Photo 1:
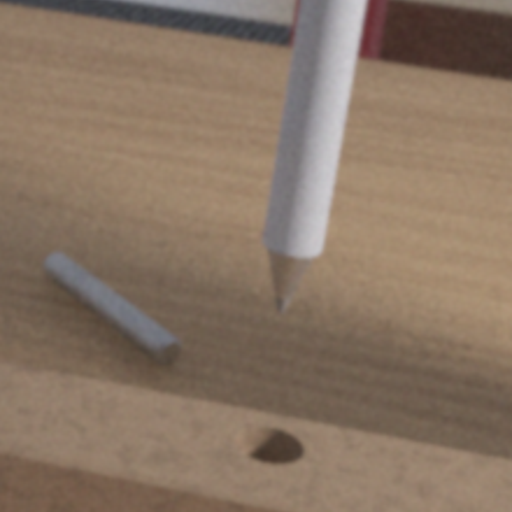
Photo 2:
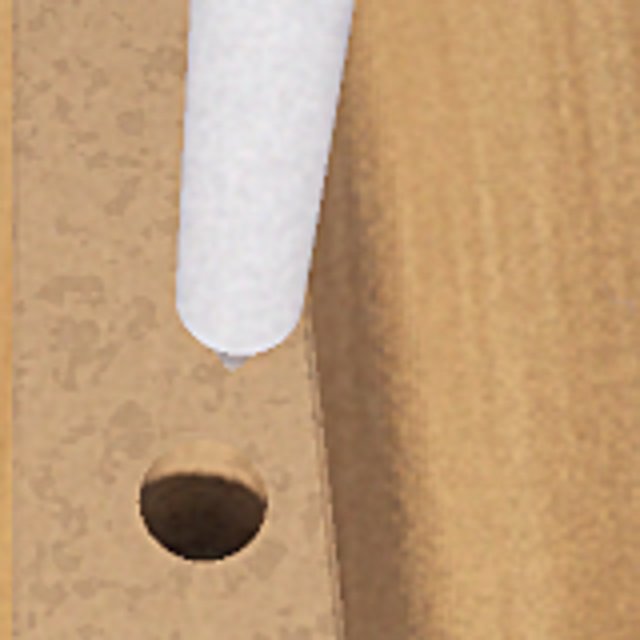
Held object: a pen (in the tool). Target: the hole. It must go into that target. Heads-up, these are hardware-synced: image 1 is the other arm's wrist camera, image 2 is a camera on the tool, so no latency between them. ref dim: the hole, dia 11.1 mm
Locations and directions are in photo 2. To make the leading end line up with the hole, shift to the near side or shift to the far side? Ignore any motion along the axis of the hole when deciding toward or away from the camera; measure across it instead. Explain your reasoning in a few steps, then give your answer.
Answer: Photo 2: leading end at (231, 365), hole at (203, 500)
Photo 1: leading end at (280, 311), hole at (269, 445)
Let g be the gap along the axis, d the offset away from photo 2's camera, and s the offset to the right in photo 2
s ≈ 1.9 mm
In photo 2 it looks 10.2 mm out along the axis: 0.39 g + 0.92 d - 0.01 s = 10.2
In photo 1 it looks 20.4 mm out along the axis: 0.86 g + 0.06 d + 0.5 s = 20.4
Solving: g = 22.5 mm, d = 1.6 mm
=> Near side

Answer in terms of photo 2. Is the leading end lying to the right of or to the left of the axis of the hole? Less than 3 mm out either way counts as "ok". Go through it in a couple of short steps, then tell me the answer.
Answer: Leading end at (231, 365), hole at (203, 500)
Gap along the axis ≈ 22.4 mm
Pushed straight in, it lands at (225, 482)
Its miss has a component of 21.9 px right
Scale that way ≈ 11.62 px/mm
Offset = 21.9 / 11.62 = 1.9 mm
=> ok

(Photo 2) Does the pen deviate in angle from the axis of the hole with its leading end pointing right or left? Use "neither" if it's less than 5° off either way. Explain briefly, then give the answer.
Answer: Leading end at (231, 365)
30 mm back along its center line: (254, 158)
If it were straight, that would be at (243, 152)
The difference has a component of 11.8 px right
At about 15.71 px/mm, that's 11.8 / 15.71 = 0.8 mm
Its top leans asin(0.8 / 30) = 2° that way, so its leading end points left
=> neither

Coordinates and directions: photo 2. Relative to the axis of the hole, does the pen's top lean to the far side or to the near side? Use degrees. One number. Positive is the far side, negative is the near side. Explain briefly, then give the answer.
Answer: If it were straight, the pen would be seen about 27° from end-on
It's seen about 26° from end-on
Its top leans 27 - 26 = 1° to the near side, so its leading end points to the far side
=> -1

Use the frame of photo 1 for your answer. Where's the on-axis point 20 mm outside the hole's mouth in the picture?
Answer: (286, 333)

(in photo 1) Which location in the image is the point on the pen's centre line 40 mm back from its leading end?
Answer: (322, 65)

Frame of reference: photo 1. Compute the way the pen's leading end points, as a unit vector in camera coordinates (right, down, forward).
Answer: [-0.11, 0.95, 0.30]

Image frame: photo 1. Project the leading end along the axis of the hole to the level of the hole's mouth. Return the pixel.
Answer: (262, 436)
